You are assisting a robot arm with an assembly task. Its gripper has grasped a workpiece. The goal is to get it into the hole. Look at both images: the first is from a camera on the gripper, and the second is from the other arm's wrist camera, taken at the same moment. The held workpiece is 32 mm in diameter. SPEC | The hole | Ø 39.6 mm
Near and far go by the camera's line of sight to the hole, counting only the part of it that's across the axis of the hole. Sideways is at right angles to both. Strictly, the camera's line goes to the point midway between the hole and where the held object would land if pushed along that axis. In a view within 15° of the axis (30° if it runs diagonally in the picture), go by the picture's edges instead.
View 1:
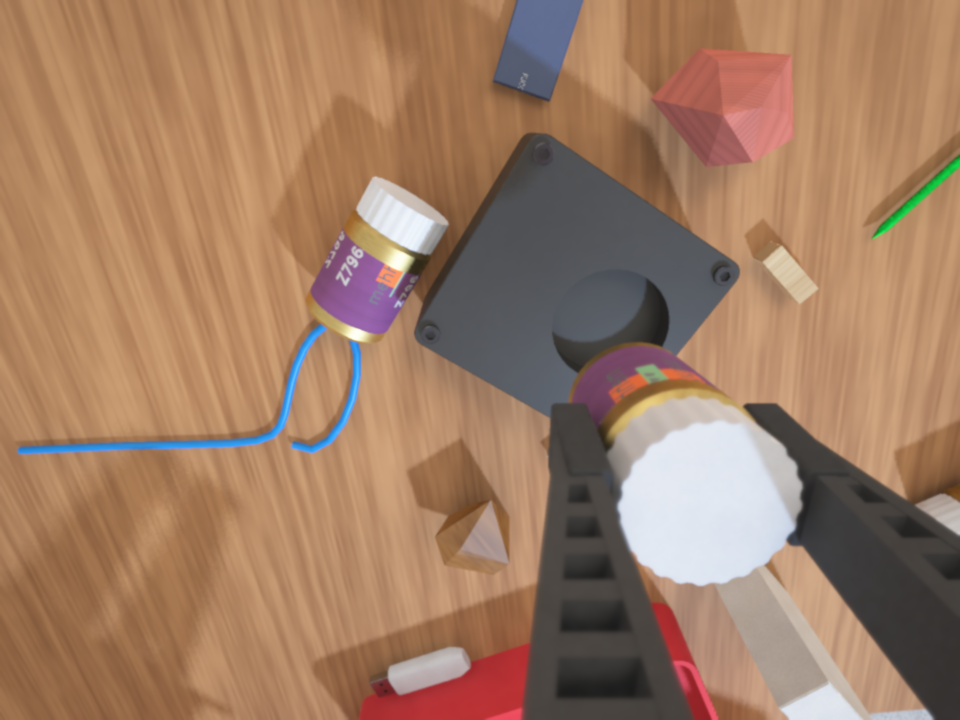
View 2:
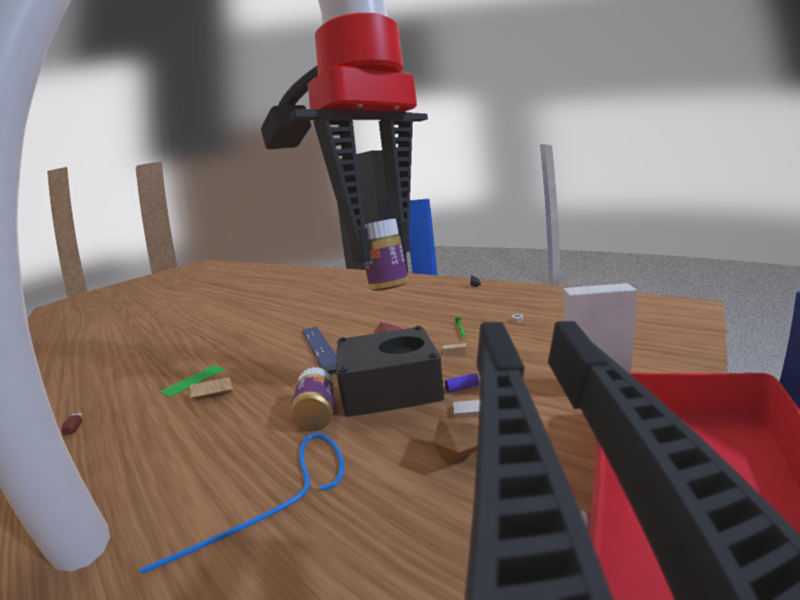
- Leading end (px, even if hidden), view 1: (630,401)
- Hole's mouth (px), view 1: (610,326)
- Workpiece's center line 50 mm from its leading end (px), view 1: (705,500)
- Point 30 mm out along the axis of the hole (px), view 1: (633,360)
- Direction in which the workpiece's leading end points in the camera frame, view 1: [0.00, -0.26, 0.97]
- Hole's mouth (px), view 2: (401,344)
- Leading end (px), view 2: (389,286)
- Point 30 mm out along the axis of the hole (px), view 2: (397,311)
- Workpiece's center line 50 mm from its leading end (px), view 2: (377,225)
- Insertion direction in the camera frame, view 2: [0.11, 0.96, 0.25]
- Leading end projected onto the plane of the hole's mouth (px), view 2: (397,347)
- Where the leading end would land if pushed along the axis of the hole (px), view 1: (591,332)

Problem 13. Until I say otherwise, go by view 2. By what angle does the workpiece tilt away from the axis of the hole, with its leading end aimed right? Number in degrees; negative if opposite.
4

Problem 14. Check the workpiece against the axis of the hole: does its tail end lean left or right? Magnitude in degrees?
Left, 4 degrees

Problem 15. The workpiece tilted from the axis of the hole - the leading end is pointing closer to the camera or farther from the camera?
Closer

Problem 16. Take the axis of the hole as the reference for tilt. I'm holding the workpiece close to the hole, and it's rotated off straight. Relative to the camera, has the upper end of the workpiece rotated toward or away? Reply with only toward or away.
away

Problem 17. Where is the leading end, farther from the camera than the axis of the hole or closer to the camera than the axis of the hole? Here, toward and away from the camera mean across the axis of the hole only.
Closer

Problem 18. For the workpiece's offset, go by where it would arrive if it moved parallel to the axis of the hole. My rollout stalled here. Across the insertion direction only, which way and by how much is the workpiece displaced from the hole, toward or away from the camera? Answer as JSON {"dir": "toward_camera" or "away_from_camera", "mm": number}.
{"dir": "toward_camera", "mm": 5}
